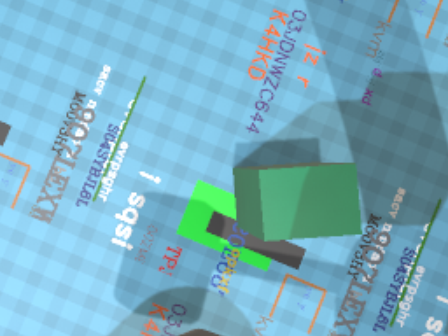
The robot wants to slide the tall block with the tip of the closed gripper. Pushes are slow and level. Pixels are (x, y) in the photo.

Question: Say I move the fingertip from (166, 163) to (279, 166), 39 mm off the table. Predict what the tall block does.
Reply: It slides, and turns clockwise by about 20° (seen from above).
